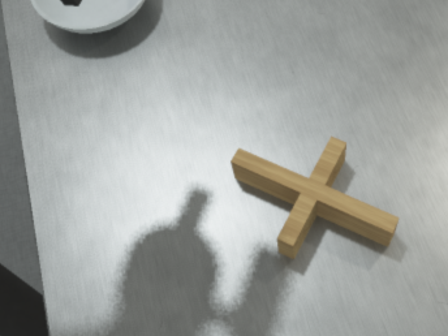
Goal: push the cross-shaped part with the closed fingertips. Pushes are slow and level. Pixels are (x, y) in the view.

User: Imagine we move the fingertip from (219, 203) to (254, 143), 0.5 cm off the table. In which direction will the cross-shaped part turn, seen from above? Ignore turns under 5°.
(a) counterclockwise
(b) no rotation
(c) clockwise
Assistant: c
